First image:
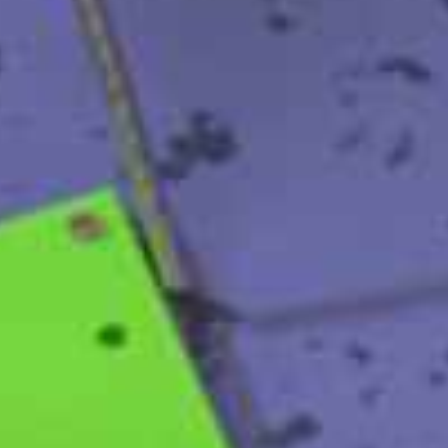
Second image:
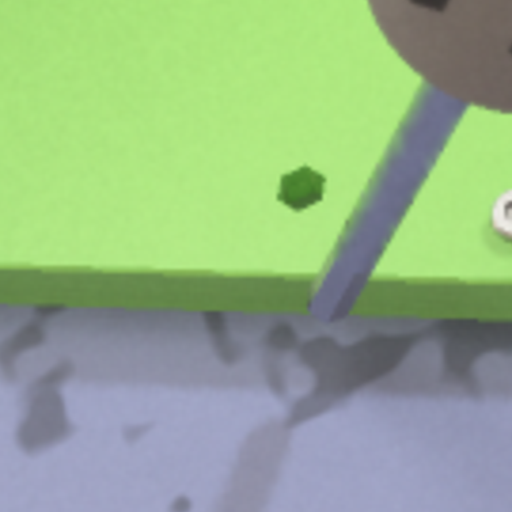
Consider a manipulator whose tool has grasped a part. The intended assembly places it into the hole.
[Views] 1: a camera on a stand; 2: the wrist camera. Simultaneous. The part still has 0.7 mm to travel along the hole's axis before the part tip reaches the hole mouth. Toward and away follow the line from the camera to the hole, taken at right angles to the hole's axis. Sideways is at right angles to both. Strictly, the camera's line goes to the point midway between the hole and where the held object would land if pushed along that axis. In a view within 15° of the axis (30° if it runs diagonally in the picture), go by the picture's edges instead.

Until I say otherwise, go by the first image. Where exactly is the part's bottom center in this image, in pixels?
(178, 284)
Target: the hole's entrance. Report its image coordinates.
(112, 336)
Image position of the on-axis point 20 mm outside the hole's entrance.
(82, 237)
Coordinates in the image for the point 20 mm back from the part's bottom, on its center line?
(135, 147)
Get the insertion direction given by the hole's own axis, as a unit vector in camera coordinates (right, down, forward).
[-0.04, 0.52, 0.86]
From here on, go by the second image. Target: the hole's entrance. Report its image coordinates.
(301, 188)
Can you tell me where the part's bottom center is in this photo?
(327, 303)
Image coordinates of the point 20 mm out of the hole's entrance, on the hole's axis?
(251, 54)
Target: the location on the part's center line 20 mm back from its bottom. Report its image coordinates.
(390, 192)
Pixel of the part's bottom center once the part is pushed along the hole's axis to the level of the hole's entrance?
(329, 307)
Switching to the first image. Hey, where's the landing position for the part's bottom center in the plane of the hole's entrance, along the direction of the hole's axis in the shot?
(179, 287)
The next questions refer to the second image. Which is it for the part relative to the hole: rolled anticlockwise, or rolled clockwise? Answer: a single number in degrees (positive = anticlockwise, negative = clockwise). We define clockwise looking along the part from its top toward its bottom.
3.1
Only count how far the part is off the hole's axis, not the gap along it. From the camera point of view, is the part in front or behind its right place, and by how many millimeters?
In front, 10.9 mm
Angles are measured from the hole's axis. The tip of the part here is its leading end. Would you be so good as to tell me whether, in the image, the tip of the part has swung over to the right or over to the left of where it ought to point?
It has swung 19.8° over to the left.
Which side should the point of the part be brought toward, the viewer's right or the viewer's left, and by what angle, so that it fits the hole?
The viewer's right, 19.8°
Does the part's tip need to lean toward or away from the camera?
It needs to lean toward the camera.
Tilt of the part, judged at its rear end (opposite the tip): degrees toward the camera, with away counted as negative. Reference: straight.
11.8°
